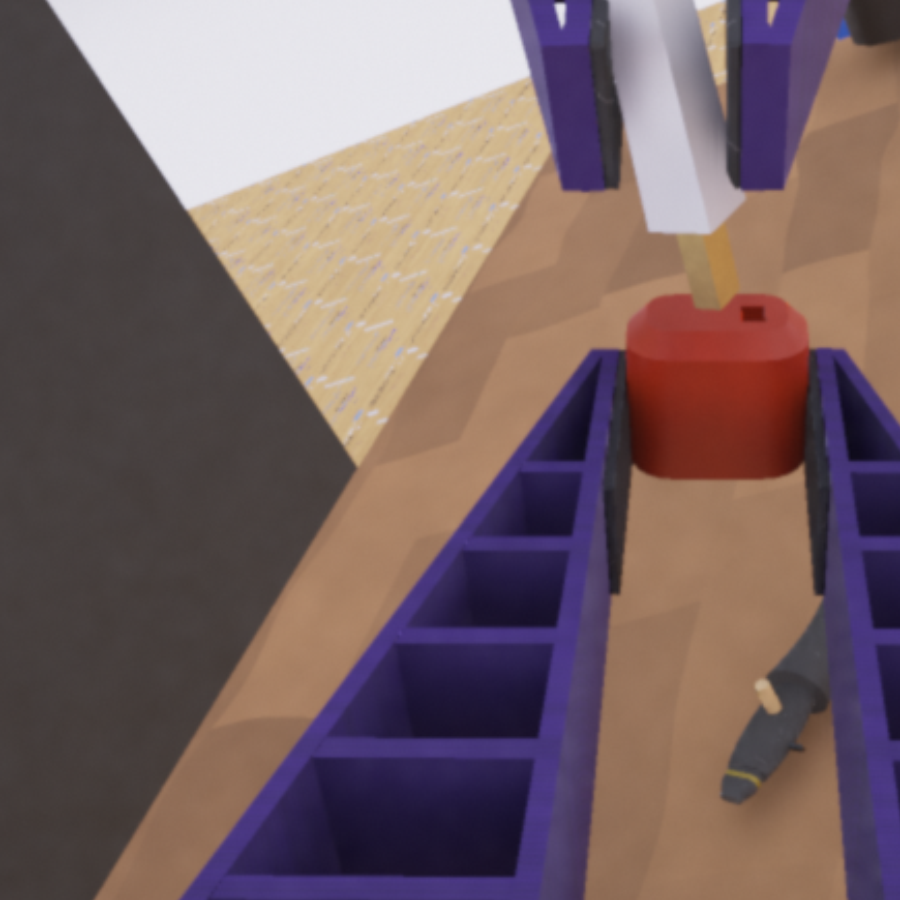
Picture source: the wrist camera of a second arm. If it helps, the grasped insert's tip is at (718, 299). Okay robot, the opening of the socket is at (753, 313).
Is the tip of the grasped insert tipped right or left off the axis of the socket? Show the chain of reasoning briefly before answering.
Tip at (718, 299)
20 mm back along its center line: (663, 73)
If it were straight, that would be at (716, 67)
The difference has a component of 53.6 px left
At about 12.96 px/mm, that's 53.6 / 12.96 = 4.1 mm
Its back end leans asin(4.1 / 20) = 12° that way, so its tip points right
=> right

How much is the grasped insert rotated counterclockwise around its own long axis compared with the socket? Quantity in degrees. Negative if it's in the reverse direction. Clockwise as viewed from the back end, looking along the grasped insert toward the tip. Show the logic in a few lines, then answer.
Across its tip, its midline runs from (705, 298) to (730, 300)
Matched to the socket, that would run from (703, 302) to (732, 296)
So it's rolled about 28° clockwise
=> -28

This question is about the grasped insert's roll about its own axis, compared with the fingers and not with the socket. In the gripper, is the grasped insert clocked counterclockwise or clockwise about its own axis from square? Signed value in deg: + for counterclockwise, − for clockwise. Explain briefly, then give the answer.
Across its tip, its midline runs from (705, 298) to (730, 300)
Square in the fingers, that would run from (703, 302) to (732, 296)
So it's rolled about 28° clockwise
=> -28

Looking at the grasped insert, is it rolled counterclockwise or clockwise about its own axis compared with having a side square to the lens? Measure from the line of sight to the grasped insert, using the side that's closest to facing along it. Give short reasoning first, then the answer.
Across its tip, its midline runs from (705, 298) to (730, 300)
Square to the camera, that would run from (703, 302) to (732, 295)
So it's rolled about 35° clockwise
=> clockwise

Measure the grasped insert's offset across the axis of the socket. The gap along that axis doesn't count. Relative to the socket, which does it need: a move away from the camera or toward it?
away

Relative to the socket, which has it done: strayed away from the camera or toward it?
toward

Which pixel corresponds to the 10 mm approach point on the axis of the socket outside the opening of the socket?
(753, 235)

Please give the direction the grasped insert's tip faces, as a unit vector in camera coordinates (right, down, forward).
[0.22, 0.84, 0.49]

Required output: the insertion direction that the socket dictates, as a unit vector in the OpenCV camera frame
[0.01, 0.86, 0.50]

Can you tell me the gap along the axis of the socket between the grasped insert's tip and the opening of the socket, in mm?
21.6 mm

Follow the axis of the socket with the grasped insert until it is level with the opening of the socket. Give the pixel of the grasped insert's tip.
(719, 507)
